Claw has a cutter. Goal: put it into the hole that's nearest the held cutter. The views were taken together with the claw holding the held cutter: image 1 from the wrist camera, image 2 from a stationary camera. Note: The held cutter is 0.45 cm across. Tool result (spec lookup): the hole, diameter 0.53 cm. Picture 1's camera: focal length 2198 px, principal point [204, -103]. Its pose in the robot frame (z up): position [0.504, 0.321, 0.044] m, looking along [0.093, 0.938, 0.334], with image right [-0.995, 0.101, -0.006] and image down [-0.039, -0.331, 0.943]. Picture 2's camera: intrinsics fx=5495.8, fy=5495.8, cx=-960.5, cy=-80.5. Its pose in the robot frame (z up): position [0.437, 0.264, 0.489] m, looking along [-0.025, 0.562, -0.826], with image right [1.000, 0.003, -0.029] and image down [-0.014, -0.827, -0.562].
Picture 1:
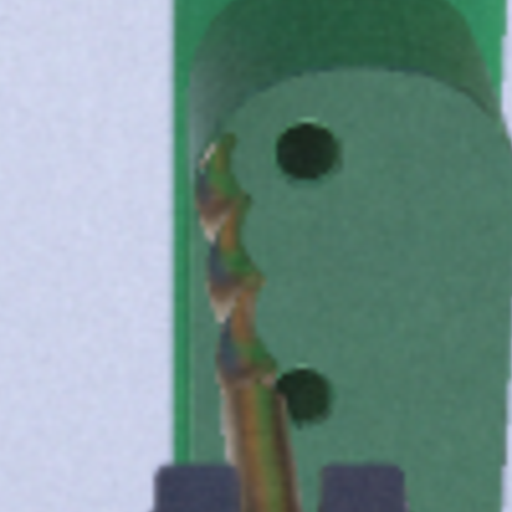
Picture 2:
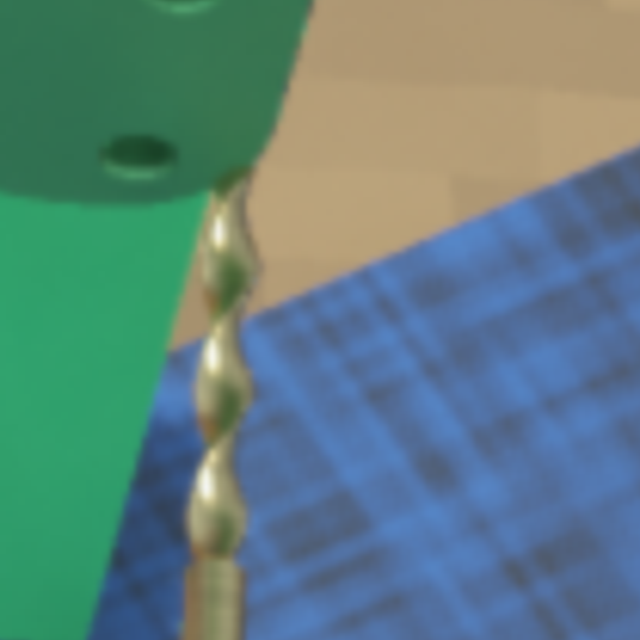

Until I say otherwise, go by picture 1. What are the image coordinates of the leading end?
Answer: [219, 153]
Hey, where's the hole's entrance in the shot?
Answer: [307, 154]
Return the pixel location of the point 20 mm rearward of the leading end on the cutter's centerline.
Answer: [237, 285]
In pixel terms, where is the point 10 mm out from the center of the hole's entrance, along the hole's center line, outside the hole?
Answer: [314, 209]
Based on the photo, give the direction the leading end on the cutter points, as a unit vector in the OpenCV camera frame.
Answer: [-0.06, -0.39, 0.92]
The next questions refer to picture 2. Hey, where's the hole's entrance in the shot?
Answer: [138, 156]
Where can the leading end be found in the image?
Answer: [234, 178]
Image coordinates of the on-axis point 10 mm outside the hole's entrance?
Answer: [137, 267]
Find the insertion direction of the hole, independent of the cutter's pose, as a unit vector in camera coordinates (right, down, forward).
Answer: [0.12, -0.82, 0.56]
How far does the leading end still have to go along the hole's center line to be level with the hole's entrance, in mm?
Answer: 0.9 mm
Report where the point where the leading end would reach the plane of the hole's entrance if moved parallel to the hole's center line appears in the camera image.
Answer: [234, 168]
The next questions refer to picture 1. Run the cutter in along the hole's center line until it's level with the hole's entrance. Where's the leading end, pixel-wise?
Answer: [218, 149]
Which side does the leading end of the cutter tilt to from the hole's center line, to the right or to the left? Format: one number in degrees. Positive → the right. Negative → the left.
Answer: -2
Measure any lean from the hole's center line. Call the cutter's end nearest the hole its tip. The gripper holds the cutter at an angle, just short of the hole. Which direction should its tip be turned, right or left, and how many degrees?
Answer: Right, 2 degrees
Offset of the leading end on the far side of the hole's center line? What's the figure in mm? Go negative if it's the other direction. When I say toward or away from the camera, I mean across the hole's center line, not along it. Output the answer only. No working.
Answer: -1.3
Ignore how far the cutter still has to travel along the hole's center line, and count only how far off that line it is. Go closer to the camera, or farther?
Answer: Farther.
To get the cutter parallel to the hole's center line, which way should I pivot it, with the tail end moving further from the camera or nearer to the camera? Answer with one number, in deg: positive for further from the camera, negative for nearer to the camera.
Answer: -4
